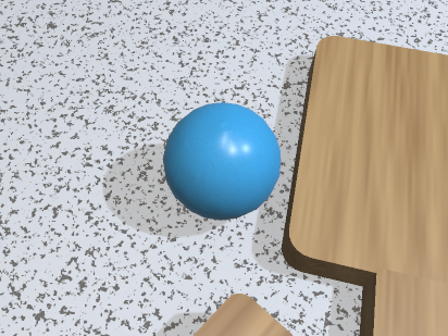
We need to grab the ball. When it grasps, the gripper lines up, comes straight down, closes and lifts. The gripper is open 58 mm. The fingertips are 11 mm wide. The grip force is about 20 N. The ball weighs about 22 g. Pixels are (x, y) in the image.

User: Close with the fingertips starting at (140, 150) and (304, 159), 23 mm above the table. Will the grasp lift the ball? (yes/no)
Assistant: yes
